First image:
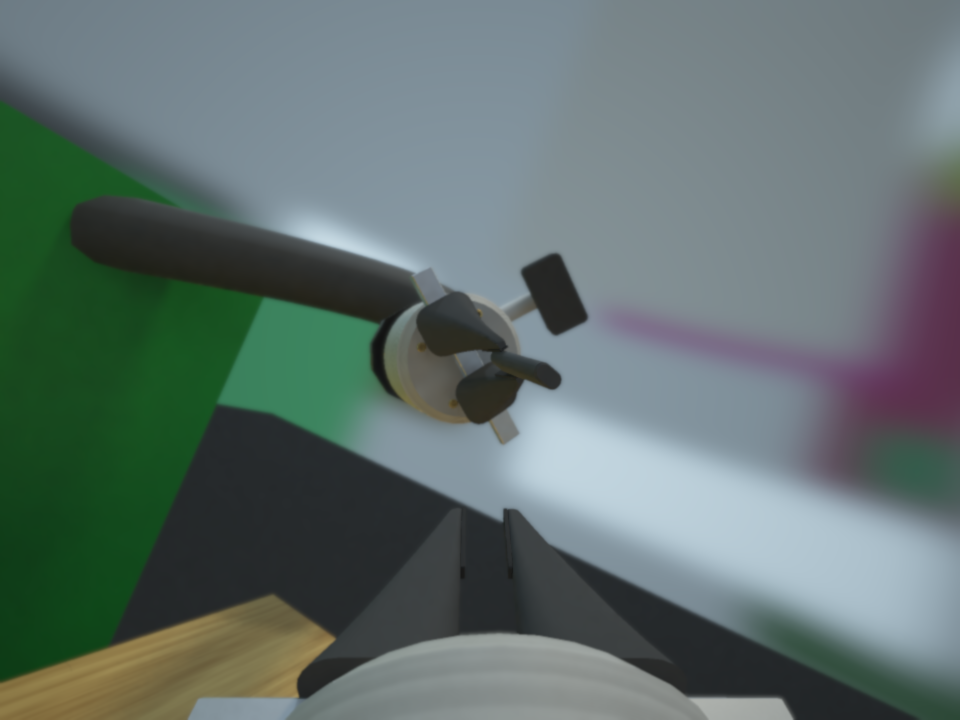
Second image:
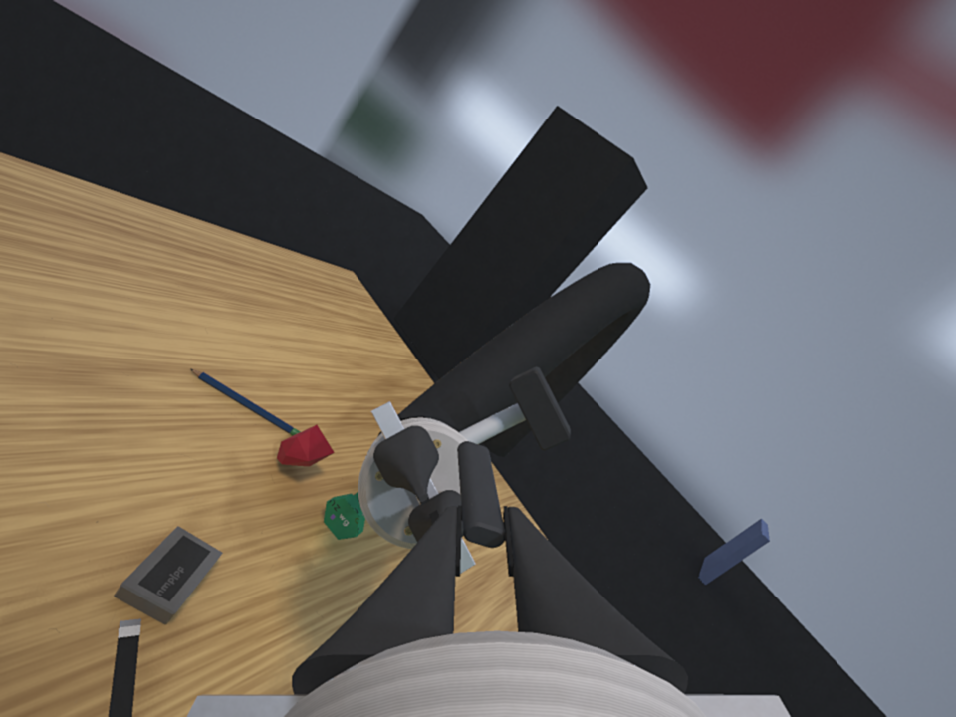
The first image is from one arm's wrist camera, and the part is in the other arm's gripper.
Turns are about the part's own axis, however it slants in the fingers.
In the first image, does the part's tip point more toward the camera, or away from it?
Toward
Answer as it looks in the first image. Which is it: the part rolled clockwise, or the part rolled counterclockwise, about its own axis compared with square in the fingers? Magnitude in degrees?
Counterclockwise, 24 degrees
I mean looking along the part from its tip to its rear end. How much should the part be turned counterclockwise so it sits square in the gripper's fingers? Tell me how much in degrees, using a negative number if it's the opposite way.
-24
